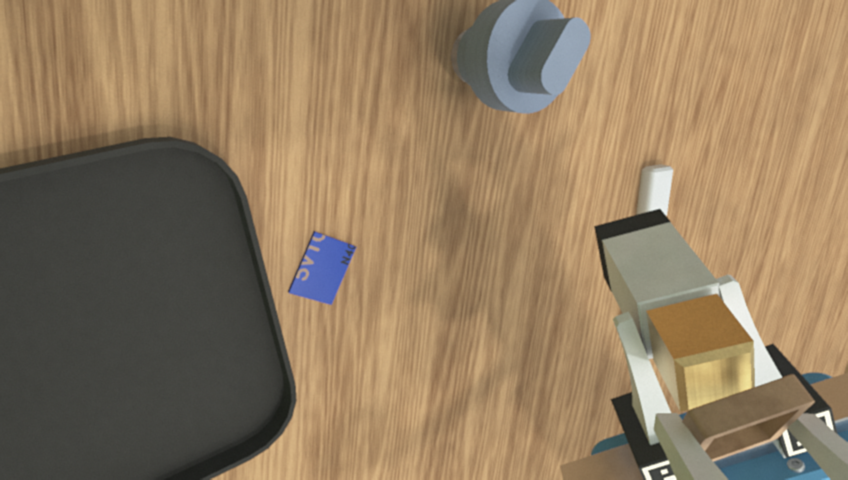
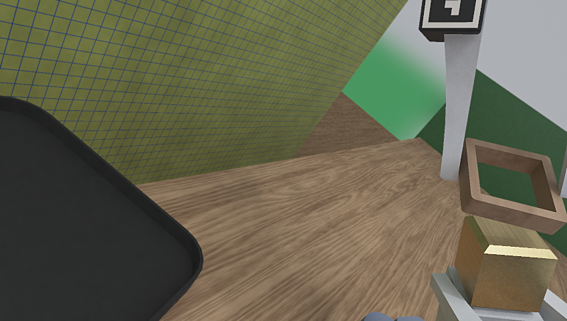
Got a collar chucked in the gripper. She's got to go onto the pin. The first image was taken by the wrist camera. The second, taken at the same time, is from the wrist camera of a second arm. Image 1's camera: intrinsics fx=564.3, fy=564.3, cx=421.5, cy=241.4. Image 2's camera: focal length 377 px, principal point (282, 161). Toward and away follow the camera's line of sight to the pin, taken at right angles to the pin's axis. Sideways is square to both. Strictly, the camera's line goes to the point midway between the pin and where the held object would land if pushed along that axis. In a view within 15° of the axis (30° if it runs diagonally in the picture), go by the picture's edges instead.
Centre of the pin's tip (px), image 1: (718, 382)
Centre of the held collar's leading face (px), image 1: (726, 412)
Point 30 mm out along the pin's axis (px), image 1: (775, 472)
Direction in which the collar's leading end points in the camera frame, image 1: [-0.27, -0.74, 0.62]
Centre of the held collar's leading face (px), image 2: (501, 190)
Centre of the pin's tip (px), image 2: (508, 231)
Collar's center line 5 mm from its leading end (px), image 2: (508, 180)
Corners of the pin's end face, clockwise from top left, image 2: (472, 215), (525, 218), (549, 249), (489, 244)
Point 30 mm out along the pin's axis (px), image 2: (531, 151)
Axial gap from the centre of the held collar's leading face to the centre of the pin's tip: 1.36 cm
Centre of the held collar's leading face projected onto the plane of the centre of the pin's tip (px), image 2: (492, 223)
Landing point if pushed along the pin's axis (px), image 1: (704, 375)
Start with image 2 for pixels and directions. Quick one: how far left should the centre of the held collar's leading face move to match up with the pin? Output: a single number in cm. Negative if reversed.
-0.52
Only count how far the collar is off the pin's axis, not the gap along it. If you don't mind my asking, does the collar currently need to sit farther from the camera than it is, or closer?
closer
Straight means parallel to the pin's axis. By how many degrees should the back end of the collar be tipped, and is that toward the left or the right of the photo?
18°, toward the left.
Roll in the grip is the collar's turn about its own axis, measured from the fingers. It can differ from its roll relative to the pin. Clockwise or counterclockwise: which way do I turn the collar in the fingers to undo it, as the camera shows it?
clockwise
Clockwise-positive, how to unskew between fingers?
+9°
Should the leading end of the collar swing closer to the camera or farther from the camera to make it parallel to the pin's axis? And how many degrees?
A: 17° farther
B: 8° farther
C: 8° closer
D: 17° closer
D
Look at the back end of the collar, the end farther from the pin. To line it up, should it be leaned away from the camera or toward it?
Away
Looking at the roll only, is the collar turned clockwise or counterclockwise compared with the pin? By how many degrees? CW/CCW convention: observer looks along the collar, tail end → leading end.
Clockwise, 6°
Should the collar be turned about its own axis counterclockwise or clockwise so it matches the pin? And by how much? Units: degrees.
Counterclockwise, 6°
